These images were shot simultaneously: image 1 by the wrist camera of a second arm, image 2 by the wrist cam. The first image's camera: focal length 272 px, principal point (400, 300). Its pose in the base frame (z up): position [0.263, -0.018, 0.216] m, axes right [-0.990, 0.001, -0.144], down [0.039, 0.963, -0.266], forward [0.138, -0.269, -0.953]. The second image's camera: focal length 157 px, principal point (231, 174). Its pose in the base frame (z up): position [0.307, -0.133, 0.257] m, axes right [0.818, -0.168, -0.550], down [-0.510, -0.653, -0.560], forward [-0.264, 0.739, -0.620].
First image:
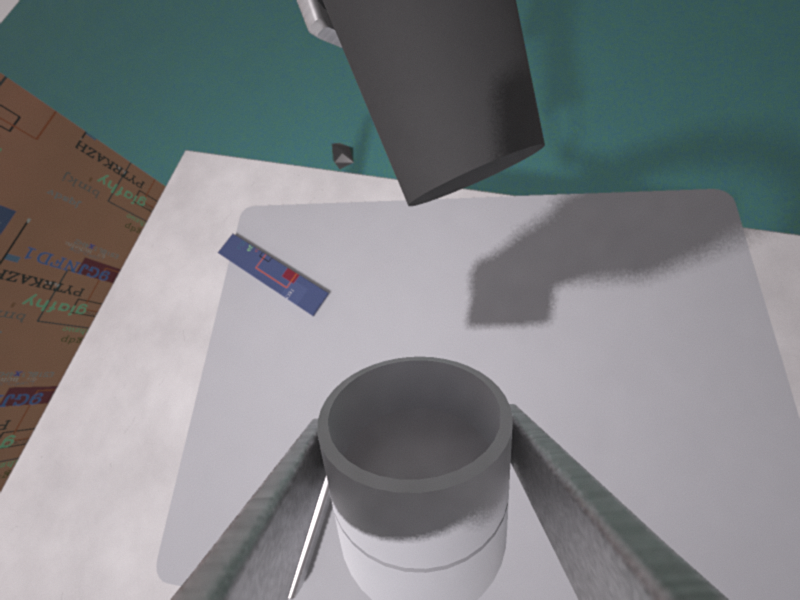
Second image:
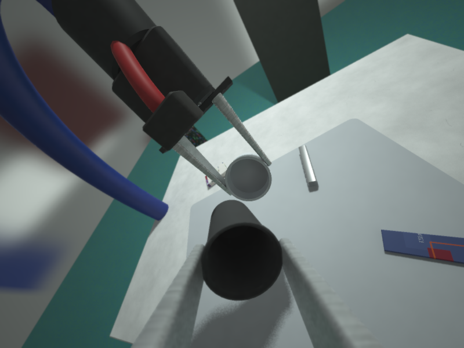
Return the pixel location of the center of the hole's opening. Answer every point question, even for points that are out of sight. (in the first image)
(412, 402)
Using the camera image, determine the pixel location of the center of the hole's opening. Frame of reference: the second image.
(247, 179)
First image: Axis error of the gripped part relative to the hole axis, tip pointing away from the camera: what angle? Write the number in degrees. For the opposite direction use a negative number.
-2
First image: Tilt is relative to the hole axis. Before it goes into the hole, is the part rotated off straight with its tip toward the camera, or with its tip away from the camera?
It's rotated with its tip toward the camera.
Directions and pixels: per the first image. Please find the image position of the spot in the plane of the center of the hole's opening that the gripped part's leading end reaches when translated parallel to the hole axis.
(471, 383)
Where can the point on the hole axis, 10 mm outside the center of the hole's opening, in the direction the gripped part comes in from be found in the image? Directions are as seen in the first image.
(410, 371)
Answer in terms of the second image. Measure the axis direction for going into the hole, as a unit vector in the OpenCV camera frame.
[0.16, -0.24, 0.96]
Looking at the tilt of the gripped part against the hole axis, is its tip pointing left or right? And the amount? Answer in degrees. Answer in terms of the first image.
Right, 17 deg
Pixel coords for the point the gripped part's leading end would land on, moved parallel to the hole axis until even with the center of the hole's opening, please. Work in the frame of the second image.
(239, 193)
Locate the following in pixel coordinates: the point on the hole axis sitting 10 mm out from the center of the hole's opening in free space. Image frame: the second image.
(247, 182)
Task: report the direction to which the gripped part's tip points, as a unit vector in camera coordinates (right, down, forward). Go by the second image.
[-0.11, -0.11, 0.99]
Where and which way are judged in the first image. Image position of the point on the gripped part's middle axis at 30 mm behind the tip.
(428, 43)
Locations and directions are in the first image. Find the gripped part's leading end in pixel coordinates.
(470, 179)
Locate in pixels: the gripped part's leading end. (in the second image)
(231, 219)
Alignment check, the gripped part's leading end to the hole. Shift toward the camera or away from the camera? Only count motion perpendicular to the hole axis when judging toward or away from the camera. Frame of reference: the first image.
Toward
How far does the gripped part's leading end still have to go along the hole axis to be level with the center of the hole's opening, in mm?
57 mm
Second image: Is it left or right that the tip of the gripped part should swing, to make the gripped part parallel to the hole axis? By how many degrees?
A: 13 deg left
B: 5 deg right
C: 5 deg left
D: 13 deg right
D
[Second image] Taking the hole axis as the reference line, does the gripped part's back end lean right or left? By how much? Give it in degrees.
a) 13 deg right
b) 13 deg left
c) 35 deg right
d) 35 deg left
a
